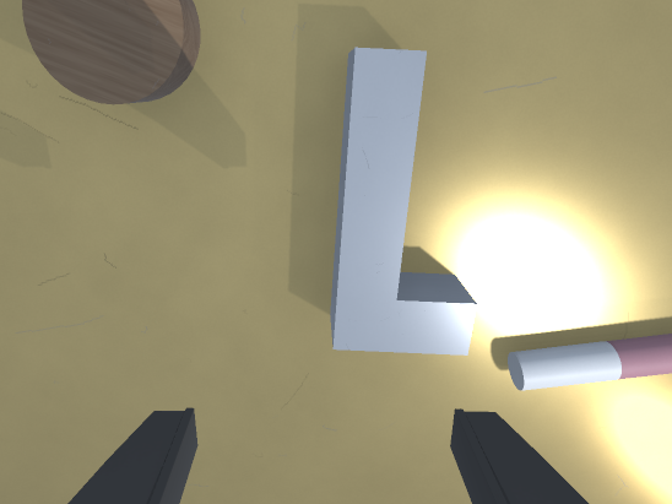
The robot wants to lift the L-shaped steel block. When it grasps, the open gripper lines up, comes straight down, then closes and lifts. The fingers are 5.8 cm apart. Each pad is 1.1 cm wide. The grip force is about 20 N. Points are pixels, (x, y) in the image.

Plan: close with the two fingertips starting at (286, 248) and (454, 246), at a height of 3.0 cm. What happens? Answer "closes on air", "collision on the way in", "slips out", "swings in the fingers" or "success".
closes on air
